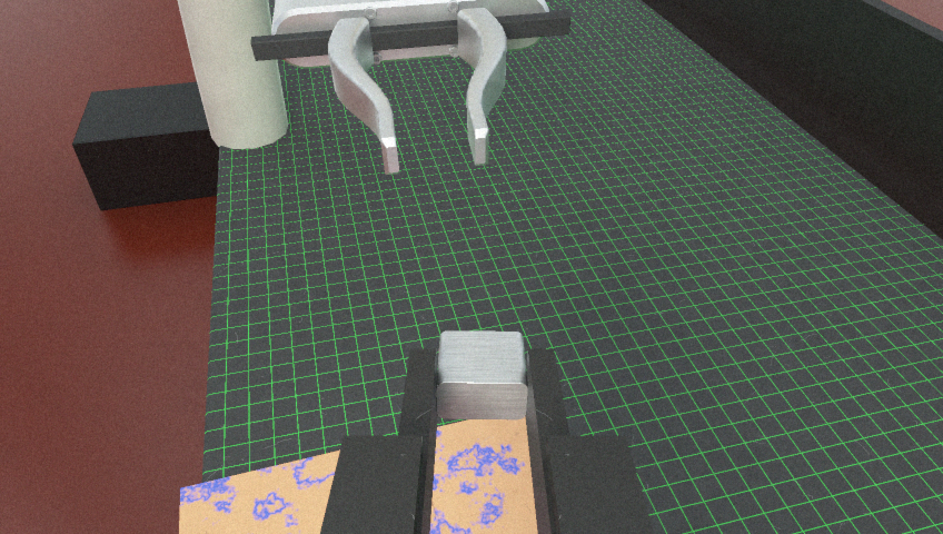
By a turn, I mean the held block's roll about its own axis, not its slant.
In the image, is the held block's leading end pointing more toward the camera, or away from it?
Away
